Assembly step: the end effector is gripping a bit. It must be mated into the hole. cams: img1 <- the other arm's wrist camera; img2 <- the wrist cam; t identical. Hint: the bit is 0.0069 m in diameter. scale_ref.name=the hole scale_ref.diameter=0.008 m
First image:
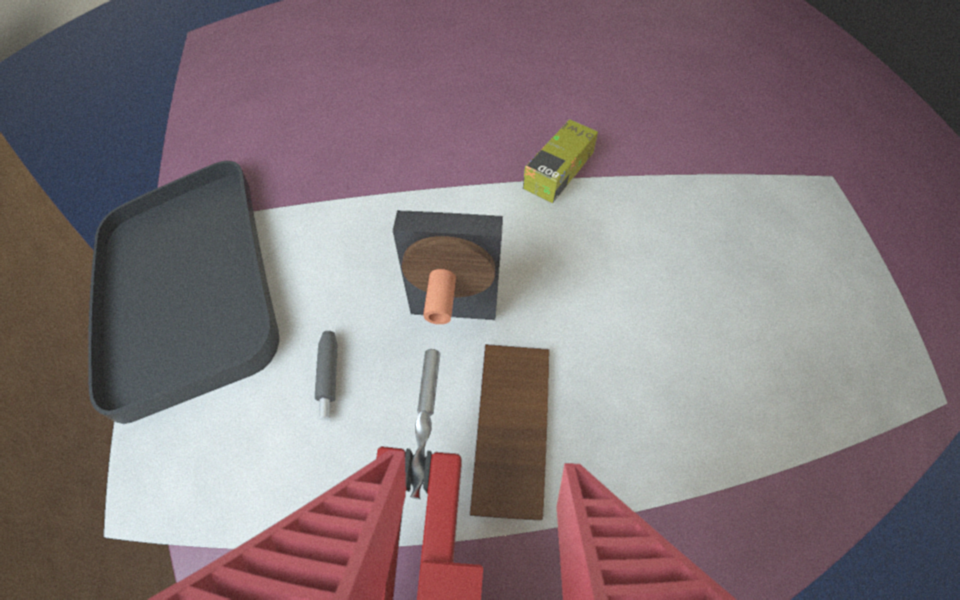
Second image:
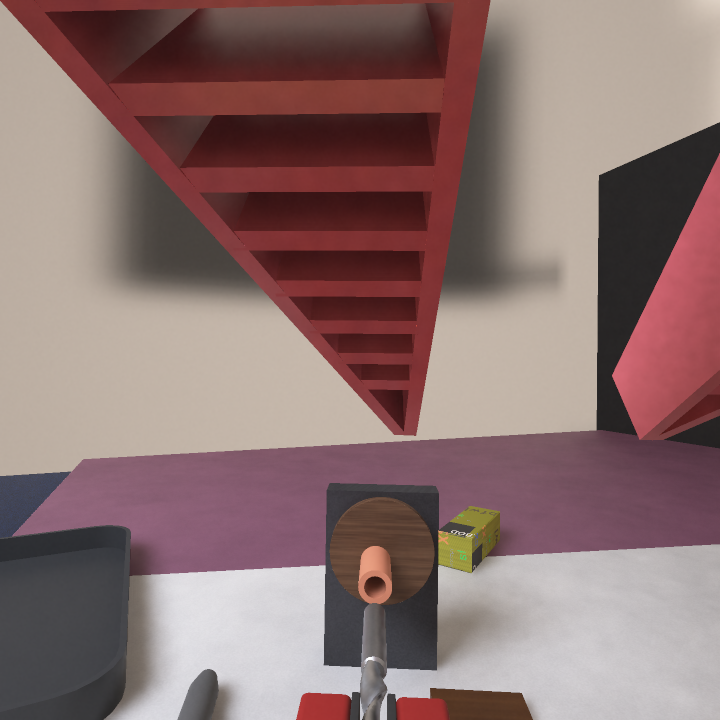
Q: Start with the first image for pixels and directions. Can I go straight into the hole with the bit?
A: Yes. It's lined up and straight, so push it straight in.
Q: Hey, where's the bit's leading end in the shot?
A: [432, 351]
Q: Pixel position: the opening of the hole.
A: [437, 318]
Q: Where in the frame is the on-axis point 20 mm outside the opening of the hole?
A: [431, 359]
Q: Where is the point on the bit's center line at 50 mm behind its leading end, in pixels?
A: [419, 466]
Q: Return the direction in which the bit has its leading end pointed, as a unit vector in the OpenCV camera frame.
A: [0.07, -0.85, 0.52]
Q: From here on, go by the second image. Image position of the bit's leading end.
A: [374, 612]
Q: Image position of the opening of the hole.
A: [375, 587]
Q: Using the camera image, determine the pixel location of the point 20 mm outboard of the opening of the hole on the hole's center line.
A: [374, 618]
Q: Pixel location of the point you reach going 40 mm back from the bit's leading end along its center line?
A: [373, 705]
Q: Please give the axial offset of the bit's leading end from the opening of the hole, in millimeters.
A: 16.3 mm
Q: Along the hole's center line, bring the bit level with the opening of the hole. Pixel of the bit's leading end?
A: [375, 587]
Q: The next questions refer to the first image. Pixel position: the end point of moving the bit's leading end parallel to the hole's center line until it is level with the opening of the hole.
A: [437, 318]
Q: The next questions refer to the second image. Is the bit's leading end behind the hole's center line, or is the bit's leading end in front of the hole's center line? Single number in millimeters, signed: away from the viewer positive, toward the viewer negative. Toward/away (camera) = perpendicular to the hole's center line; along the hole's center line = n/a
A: 0.1
